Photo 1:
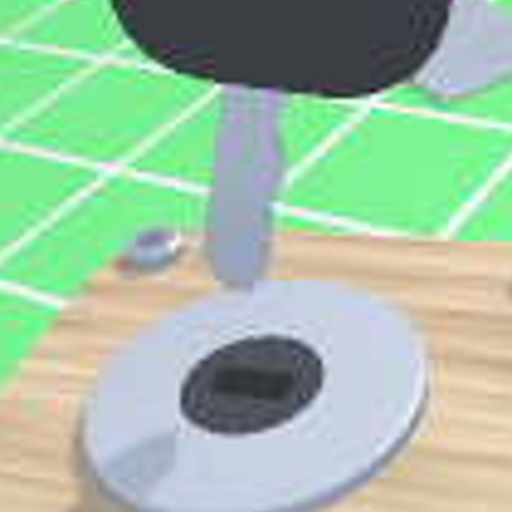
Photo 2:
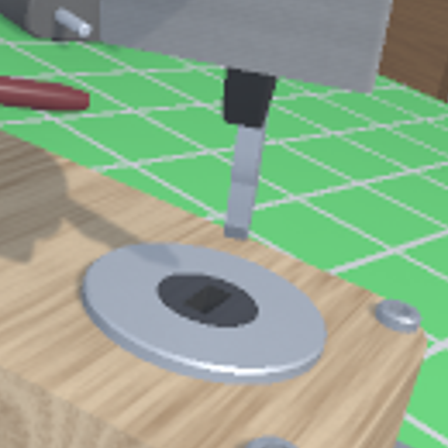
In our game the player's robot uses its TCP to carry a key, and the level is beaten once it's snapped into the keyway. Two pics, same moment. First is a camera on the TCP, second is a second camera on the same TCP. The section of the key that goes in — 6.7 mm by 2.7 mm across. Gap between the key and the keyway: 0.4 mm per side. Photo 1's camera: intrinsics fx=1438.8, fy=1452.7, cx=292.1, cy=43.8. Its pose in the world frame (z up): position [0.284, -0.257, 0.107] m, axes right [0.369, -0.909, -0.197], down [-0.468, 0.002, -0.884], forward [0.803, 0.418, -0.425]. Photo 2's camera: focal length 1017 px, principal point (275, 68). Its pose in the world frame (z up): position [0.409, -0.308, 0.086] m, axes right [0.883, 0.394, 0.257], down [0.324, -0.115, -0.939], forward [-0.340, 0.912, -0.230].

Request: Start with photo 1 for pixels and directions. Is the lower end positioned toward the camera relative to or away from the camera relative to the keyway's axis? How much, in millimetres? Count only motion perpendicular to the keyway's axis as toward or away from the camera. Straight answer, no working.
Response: 1 mm away
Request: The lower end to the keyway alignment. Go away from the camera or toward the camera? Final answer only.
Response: toward
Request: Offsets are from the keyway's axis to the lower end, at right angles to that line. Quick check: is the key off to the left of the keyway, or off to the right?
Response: It's off to the right.
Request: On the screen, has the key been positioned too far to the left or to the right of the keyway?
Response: It has been positioned too far to the right.
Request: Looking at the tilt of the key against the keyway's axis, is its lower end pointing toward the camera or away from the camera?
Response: away
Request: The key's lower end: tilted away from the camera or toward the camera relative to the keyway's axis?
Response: away
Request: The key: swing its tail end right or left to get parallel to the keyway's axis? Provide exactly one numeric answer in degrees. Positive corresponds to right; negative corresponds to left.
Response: -17
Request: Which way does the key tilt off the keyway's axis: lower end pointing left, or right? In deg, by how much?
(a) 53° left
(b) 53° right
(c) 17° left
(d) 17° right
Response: c
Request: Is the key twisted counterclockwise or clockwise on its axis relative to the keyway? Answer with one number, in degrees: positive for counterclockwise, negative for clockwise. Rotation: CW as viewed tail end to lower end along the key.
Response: 18
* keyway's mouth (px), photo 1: (251, 383)
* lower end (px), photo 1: (239, 280)
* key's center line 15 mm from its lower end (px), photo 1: (259, 134)
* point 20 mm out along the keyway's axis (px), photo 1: (199, 185)
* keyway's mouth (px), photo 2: (207, 299)
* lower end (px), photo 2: (237, 233)
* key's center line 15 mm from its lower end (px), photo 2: (251, 130)
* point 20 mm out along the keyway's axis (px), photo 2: (249, 147)
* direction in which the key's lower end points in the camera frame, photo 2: [-0.12, 0.84, 0.53]
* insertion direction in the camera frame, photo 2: [-0.26, 0.94, 0.23]
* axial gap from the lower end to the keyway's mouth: 10 mm
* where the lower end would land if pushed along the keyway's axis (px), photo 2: (217, 305)
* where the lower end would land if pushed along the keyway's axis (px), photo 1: (263, 372)
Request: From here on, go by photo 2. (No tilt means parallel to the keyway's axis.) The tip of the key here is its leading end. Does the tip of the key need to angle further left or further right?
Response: Further left
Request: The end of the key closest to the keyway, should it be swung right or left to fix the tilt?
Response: It should be swung left.
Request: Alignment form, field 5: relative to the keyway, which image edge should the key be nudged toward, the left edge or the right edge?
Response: Left edge
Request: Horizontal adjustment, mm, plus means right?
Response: -1 mm
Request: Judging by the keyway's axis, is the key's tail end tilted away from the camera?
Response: no
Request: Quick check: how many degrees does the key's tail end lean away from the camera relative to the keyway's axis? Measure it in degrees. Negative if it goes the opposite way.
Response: -19
